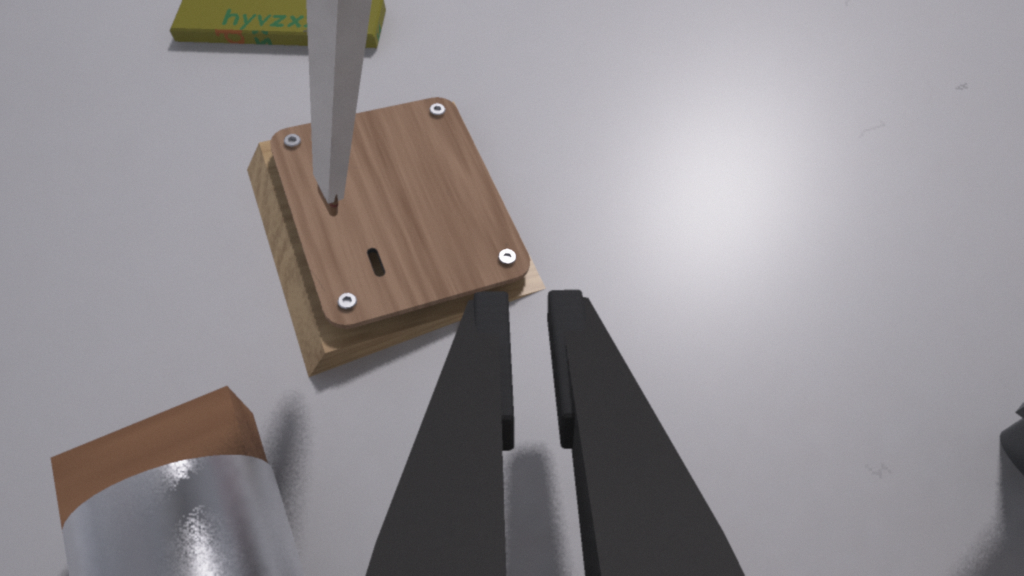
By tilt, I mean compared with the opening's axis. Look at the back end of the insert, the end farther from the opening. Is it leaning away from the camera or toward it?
Toward it

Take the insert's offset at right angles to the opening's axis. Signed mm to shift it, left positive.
-8.7 mm

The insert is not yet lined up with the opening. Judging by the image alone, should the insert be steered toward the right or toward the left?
Toward the right

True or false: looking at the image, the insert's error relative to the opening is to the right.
False

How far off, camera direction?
2.6 mm too close to the camera.

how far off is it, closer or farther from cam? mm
closer, 2.6 mm

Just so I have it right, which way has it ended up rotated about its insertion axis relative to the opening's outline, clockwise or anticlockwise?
Anticlockwise

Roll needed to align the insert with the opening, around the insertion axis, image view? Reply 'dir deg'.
cw 8

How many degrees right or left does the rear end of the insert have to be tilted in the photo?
6° left.

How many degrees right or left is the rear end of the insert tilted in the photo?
6° right.
